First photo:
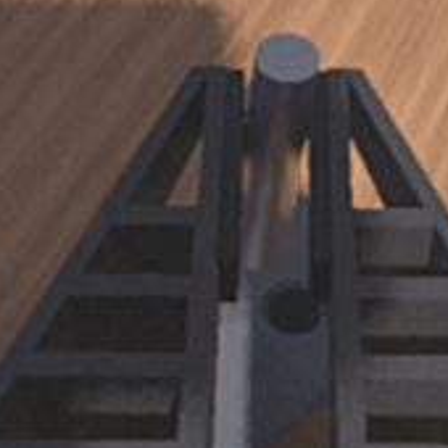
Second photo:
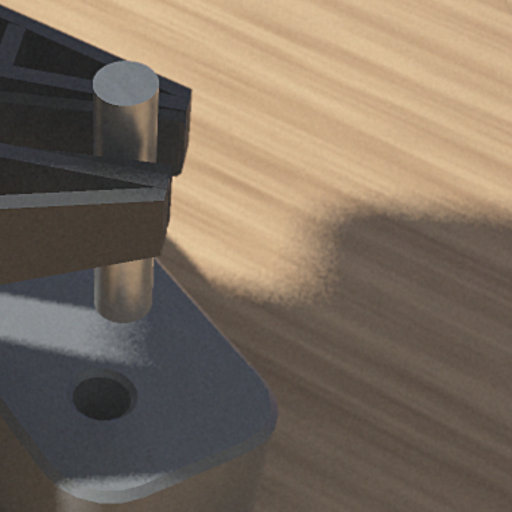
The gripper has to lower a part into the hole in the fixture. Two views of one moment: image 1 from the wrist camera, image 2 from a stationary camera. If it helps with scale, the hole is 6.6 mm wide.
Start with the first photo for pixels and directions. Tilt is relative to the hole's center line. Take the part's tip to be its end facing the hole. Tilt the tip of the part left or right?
Right
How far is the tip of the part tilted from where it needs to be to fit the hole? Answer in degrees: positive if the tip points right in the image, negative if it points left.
-5°
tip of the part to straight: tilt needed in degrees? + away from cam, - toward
-5°
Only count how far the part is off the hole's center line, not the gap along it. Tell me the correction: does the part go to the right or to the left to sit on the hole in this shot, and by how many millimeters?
To the right, 4.2 millimeters
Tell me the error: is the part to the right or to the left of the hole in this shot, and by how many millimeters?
To the left, 4.2 millimeters
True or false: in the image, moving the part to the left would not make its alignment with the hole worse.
False
